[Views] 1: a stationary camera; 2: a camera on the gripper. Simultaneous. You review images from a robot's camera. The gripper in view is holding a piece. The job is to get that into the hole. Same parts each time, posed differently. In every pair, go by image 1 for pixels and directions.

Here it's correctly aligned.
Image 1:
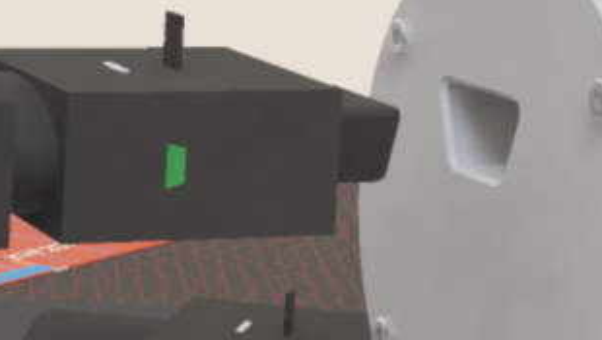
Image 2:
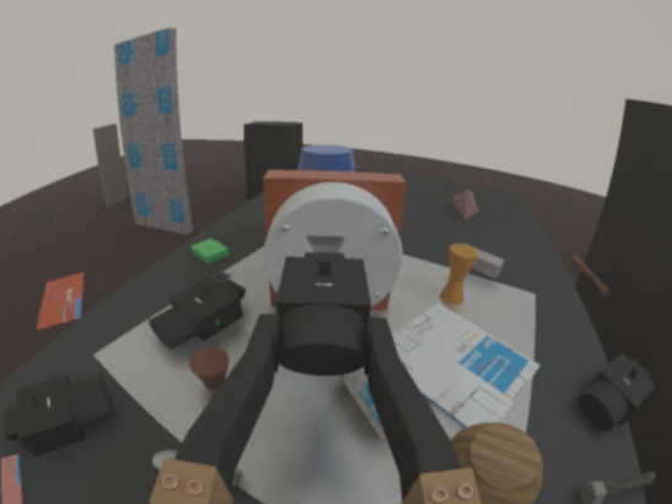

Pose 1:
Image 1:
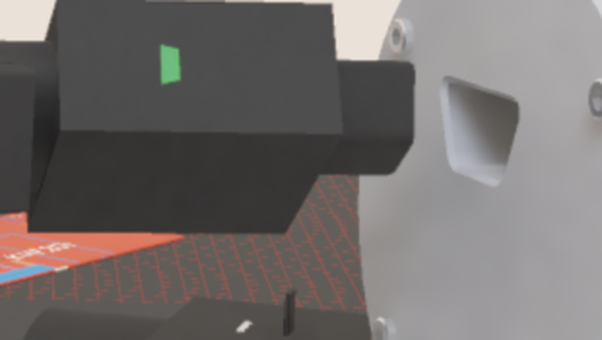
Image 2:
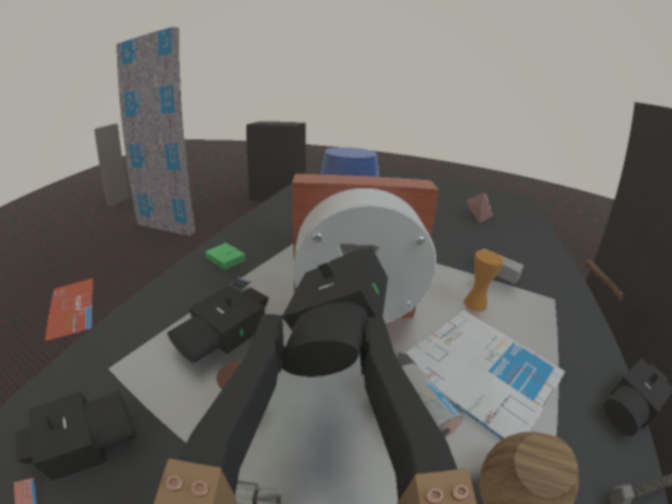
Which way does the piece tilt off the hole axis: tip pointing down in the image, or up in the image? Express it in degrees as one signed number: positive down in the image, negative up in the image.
1.9

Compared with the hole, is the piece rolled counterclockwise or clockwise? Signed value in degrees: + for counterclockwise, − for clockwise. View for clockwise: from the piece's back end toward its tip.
31.8

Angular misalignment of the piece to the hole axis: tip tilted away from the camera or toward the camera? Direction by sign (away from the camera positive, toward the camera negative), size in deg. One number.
-12.4

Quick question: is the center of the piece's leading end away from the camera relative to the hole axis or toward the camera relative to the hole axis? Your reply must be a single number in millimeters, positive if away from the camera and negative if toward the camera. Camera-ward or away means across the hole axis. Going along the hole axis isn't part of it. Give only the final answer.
6
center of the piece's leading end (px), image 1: (400, 124)
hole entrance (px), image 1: (476, 132)
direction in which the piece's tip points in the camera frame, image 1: [0.98, 0.03, 0.20]

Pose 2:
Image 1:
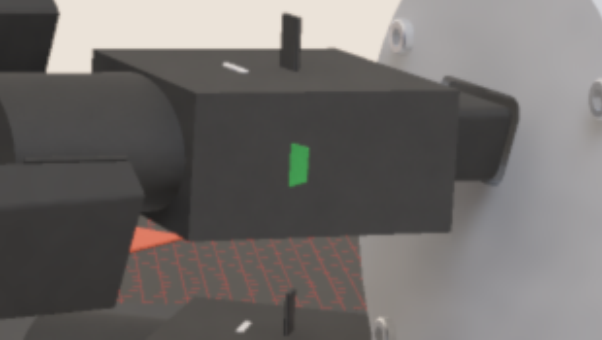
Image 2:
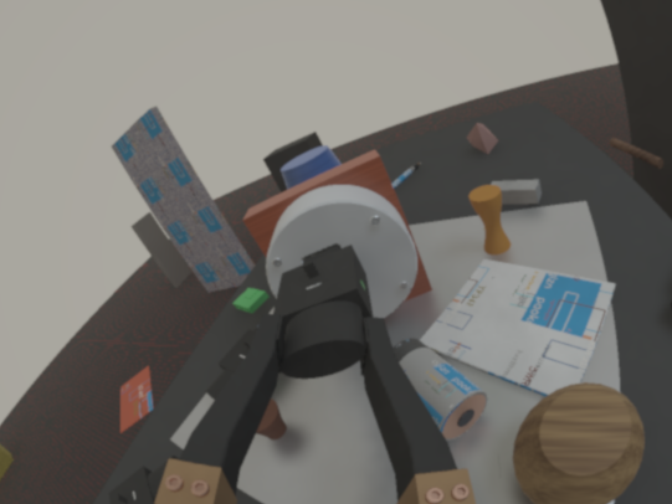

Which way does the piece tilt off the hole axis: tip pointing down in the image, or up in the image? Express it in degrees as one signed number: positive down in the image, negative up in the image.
0.1

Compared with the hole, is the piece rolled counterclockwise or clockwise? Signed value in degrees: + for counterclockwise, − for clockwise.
0.0

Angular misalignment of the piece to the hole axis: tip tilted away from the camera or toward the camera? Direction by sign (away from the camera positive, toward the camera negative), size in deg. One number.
-0.3

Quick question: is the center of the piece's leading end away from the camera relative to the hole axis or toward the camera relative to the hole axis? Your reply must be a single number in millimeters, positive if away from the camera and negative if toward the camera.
0
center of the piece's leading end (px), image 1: (475, 134)
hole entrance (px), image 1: (476, 132)
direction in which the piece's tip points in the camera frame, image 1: [0.91, 0.02, 0.40]

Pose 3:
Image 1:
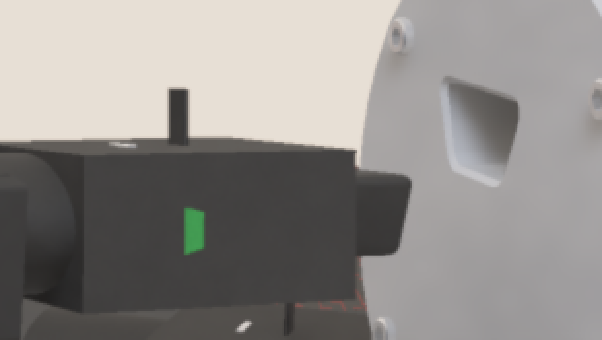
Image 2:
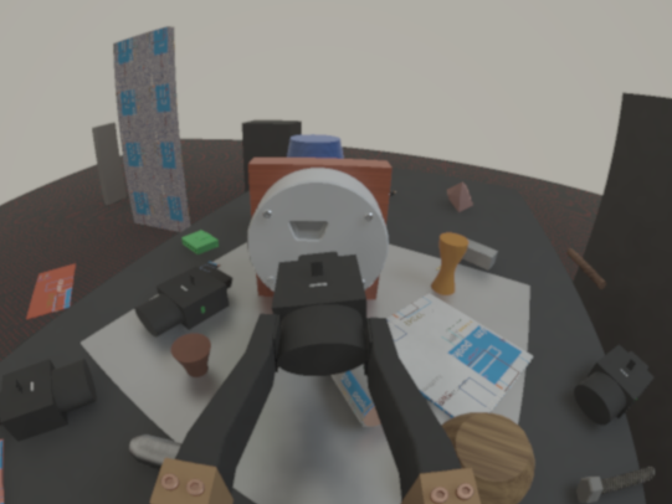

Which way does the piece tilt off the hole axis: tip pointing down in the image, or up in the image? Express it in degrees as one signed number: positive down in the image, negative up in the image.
0.0

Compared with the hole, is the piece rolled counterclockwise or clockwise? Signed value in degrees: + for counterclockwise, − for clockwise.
7.5

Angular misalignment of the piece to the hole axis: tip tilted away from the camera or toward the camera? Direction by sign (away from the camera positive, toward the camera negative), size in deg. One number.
2.6

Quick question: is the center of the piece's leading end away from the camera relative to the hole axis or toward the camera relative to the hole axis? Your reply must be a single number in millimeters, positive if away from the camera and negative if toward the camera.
-6
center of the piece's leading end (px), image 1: (374, 211)
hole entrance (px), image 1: (476, 132)
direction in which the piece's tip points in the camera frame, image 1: [0.89, 0.03, 0.45]

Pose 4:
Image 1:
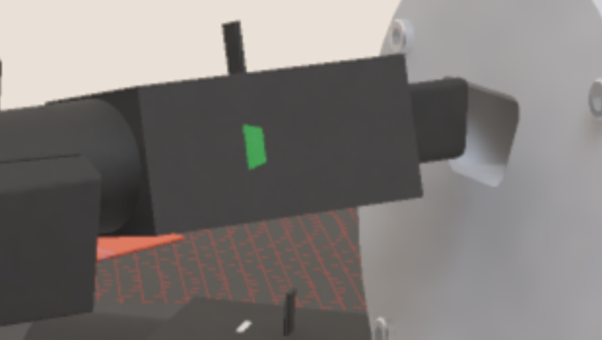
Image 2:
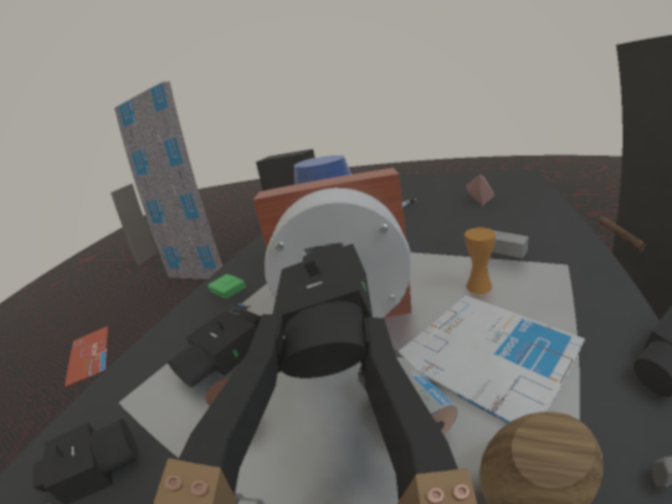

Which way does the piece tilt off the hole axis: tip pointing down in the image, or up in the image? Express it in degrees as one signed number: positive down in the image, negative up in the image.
-6.0

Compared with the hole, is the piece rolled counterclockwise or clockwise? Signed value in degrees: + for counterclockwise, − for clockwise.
12.4

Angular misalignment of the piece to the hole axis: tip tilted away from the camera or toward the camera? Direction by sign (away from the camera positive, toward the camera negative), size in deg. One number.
-1.4

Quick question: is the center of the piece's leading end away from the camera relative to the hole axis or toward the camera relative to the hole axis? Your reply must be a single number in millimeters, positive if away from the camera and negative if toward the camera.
0
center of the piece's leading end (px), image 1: (439, 119)
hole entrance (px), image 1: (476, 132)
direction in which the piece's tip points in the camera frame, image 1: [0.92, -0.08, 0.39]

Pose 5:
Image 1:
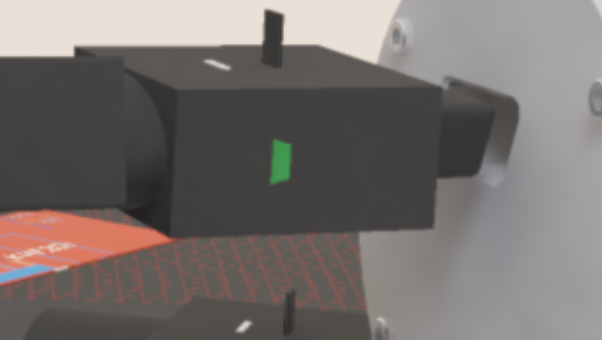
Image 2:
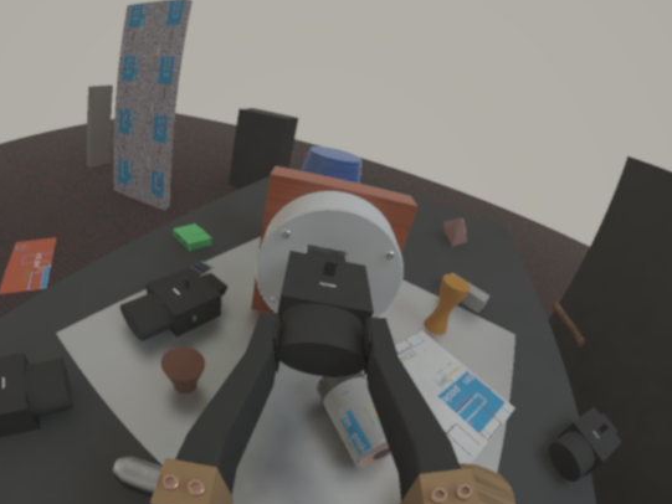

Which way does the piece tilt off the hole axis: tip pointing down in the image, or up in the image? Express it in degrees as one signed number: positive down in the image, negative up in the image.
0.0

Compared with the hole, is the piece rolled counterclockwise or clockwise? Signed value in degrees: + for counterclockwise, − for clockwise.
0.0

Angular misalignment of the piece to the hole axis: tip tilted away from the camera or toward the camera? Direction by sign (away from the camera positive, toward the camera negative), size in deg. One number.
0.0

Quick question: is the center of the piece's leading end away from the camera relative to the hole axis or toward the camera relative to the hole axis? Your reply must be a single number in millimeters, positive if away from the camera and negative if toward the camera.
0
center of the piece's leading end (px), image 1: (458, 131)
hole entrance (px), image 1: (476, 132)
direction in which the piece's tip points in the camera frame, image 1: [0.91, 0.02, 0.41]
